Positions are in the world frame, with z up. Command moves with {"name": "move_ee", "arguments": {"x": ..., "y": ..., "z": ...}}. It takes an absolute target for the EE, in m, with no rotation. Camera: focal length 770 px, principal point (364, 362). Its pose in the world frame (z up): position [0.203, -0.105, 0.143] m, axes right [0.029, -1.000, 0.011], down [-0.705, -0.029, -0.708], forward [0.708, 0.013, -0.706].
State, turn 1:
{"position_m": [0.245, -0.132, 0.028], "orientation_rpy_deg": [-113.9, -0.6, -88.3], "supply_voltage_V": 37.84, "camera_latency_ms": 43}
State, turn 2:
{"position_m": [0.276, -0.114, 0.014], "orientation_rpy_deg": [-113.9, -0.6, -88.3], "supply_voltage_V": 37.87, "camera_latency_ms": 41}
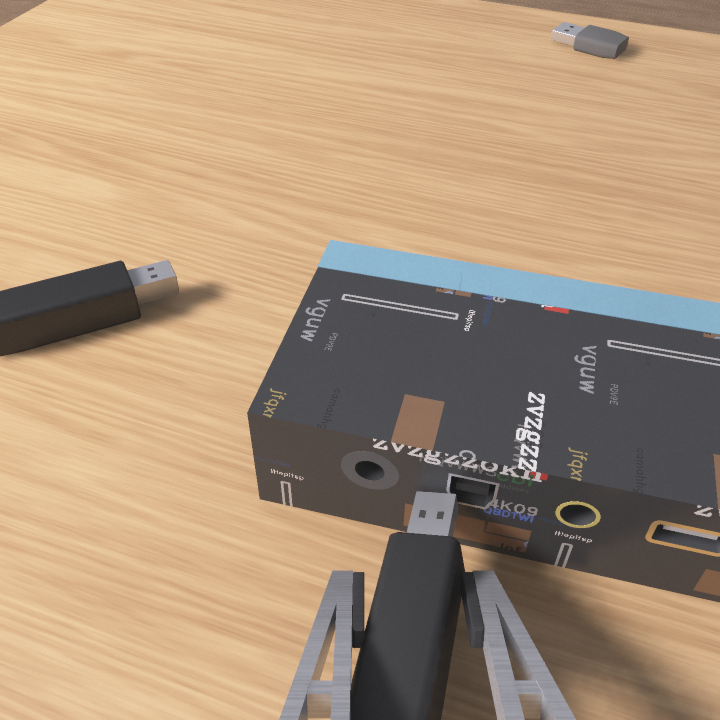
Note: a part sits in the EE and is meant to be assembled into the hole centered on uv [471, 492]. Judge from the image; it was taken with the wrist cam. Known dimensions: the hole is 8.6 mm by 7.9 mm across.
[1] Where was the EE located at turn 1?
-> [0.245, -0.132, 0.028]
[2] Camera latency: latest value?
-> 41 ms
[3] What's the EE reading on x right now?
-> 0.276
